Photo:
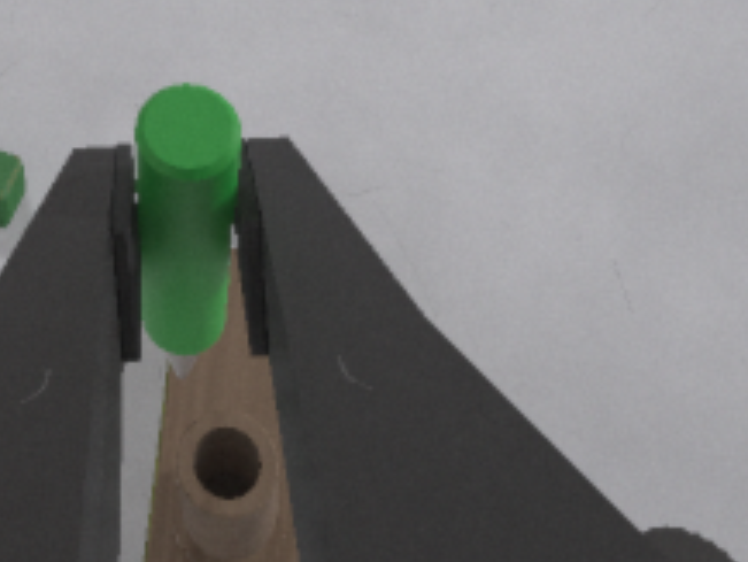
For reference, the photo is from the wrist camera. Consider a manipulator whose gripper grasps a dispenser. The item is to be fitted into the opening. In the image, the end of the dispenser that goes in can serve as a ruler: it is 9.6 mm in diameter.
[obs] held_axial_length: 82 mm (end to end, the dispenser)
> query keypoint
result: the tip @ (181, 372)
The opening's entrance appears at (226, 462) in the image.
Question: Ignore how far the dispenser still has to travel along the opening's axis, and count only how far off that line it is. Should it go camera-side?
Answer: Yes.

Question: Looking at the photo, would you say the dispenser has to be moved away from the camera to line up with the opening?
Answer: No

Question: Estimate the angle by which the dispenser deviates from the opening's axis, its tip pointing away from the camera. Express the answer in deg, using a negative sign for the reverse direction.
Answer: +1

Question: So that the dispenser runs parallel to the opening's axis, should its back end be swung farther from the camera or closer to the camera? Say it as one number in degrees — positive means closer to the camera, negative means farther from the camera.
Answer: -1

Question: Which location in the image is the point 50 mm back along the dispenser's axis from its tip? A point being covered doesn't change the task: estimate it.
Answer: (185, 242)

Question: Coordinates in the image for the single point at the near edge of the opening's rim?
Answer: (230, 499)

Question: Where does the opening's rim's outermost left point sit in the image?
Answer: (192, 463)

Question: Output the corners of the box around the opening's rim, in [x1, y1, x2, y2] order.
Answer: [192, 426, 261, 499]

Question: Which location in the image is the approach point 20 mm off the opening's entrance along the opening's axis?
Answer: (224, 420)

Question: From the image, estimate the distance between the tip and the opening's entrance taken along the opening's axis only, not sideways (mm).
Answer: 10.8 mm
